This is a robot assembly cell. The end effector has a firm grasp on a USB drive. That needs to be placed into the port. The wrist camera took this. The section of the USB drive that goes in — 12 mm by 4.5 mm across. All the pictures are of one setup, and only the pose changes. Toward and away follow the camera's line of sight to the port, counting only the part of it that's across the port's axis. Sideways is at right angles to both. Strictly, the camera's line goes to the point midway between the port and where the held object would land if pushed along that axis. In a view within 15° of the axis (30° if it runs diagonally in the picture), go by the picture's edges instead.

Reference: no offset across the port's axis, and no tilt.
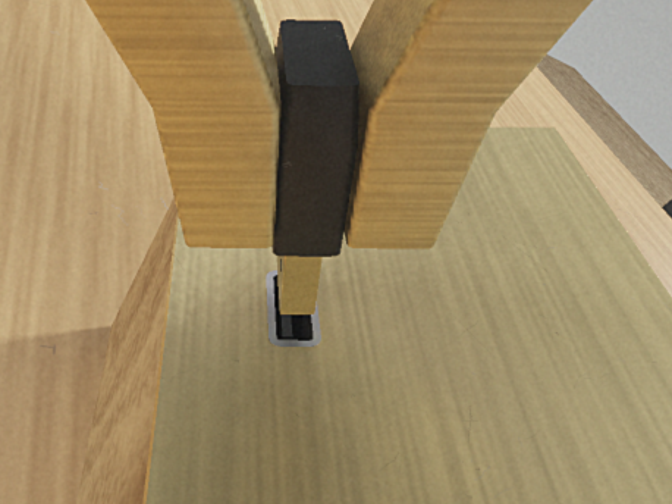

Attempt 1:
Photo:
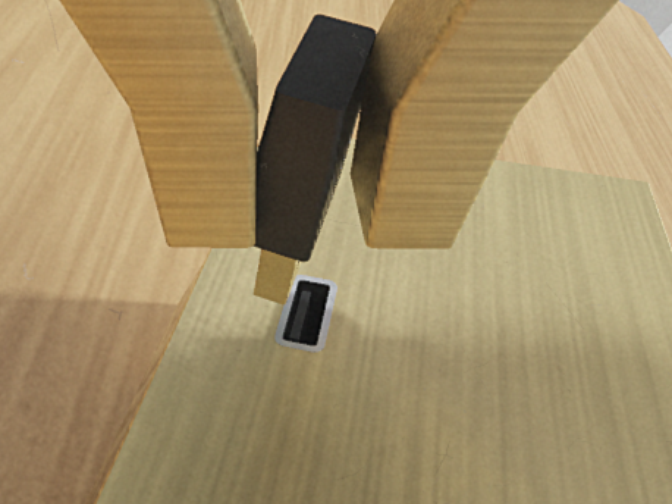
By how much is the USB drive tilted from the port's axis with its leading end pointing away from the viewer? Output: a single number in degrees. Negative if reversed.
+7.4

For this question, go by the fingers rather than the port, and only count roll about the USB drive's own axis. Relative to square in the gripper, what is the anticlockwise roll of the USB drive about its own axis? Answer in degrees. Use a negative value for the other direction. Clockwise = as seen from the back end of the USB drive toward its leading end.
-19.1
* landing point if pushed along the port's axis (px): [278, 308]
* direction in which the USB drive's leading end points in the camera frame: [-0.09, 0.60, 0.80]
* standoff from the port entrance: 8.2 mm

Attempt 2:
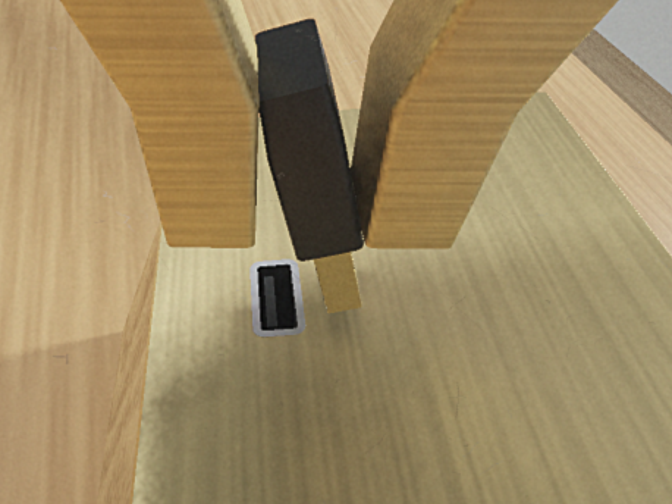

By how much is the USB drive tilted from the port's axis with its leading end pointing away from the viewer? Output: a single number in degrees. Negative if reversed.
+1.1

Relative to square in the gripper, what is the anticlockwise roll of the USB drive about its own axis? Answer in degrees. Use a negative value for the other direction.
+0.1

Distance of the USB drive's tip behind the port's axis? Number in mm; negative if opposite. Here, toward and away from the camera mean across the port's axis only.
0.0
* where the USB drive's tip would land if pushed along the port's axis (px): [339, 295]
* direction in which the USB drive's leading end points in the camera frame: [0.27, 0.67, 0.69]
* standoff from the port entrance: 3.2 mm

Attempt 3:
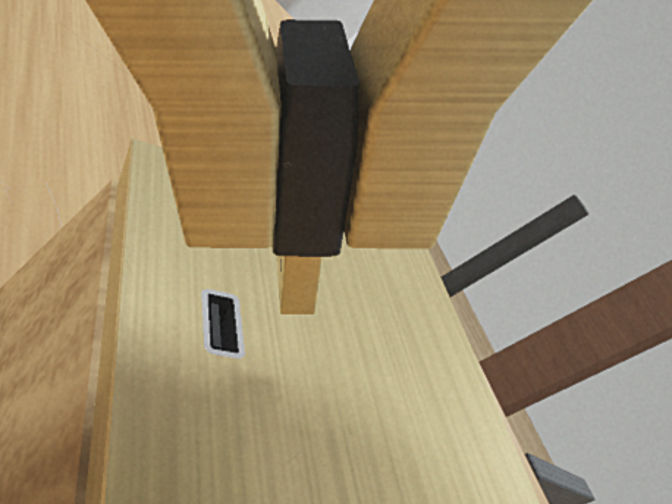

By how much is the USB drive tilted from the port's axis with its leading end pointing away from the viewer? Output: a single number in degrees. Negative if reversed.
+9.5

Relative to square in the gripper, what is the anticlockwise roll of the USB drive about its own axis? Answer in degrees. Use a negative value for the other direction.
0.0

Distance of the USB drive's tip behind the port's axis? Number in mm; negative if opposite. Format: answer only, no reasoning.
-8.8
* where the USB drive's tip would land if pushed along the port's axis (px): [237, 375]
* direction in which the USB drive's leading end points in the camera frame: [-0.01, 0.71, 0.71]
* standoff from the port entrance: 21.6 mm
